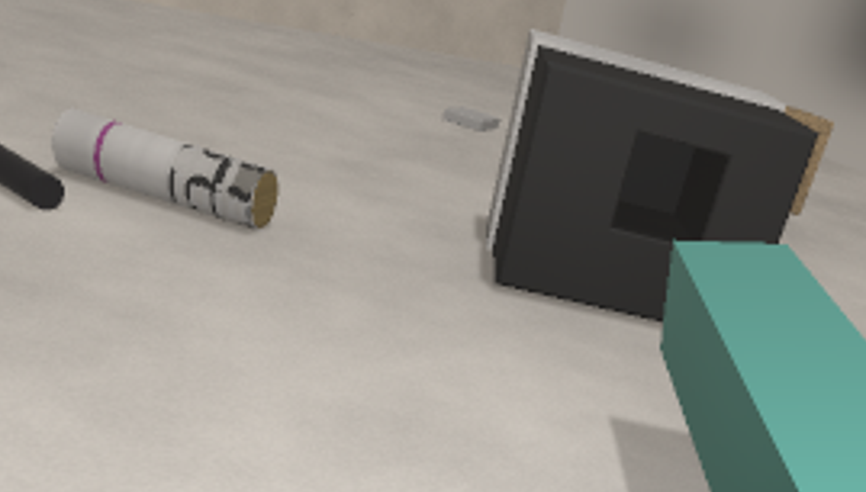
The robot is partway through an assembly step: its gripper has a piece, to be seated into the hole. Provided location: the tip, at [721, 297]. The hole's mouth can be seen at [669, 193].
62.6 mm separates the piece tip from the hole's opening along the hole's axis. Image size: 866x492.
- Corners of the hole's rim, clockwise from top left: [638, 133], [729, 156], [698, 249], [611, 228]
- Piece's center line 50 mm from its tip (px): [793, 428]
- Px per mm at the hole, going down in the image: 4.5
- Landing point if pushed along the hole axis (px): [665, 213]
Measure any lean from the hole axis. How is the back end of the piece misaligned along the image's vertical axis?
Tilted down
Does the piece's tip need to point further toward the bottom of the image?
Yes
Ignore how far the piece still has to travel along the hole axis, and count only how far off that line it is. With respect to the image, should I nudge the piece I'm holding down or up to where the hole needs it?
up
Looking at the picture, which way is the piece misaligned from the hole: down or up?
Down
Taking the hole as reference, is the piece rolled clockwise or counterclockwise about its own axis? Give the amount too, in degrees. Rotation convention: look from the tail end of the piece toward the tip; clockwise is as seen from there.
Counterclockwise, 11 degrees
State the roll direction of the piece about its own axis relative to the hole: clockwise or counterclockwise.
Counterclockwise
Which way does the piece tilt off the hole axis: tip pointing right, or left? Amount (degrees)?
Right, 1 degree
